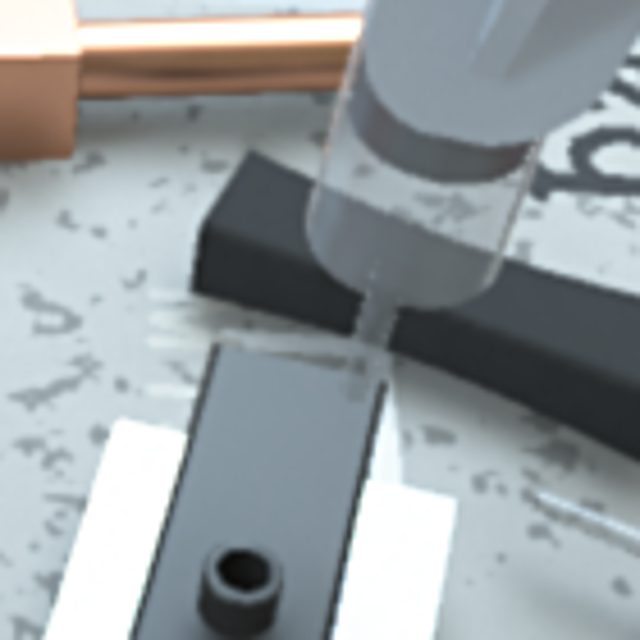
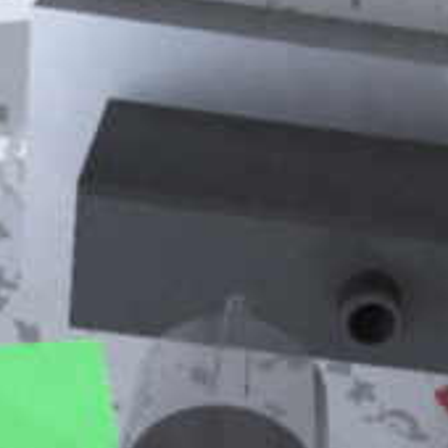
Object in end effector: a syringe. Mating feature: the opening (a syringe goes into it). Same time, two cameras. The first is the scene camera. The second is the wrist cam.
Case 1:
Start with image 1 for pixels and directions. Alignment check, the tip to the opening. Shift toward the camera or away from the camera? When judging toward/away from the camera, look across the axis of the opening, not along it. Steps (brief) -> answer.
Image 1: tip at [352, 392], opening at [243, 570]
Image 2: tip at [239, 305], opening at [371, 323]
Let g be the gap along the axis, d the offset away from image 1's camera, and s the offset to the right in image 1
s ≈ 7.4 mm
In image 1 it looks 21.4 mm out along the axis: 0.62 g + 0.78 d - 0.02 s = 21.4
In image 2 it looks -15.1 mm across the axis (right is positive): -0.96 d + 0.26 s = -15.1
Solving: g = 12.4 mm, d = 17.7 mm
So: Toward
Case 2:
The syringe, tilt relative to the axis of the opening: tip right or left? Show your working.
Tip at [352, 392]
30 mm back along its center line: [417, 191]
If it were straight, that would be at [399, 191]
The difference has a component of 18.0 px right
At about 10.31 px/mm, that's 18.0 / 10.31 = 1.7 mm
Its back end leans asin(1.7 / 30) = 3° that way, so its tip points left
So: Left
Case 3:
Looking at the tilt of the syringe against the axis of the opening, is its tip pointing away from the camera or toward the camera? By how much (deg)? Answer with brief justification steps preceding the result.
Tip at [352, 392]
30 mm back along its center line: [417, 191]
If it were straight, that would be at [399, 191]
The difference has a component of 3.6 px away from the camera
At about 6.7 px/mm, that's 3.6 / 6.7 = 0.5 mm
Its back end leans asin(0.5 / 30) = 1° that way, so its tip points toward the camera
So: Toward, 1°
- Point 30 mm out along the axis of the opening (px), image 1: [280, 385]
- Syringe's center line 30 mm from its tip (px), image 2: [225, 438]
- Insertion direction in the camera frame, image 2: [0.00, -0.52, 0.86]
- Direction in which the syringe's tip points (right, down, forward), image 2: [0.01, -0.46, 0.89]
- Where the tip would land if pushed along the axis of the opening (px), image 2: [242, 258]
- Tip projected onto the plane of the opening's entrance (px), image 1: [335, 466]
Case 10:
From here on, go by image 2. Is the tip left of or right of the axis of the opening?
Left
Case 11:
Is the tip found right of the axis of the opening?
No
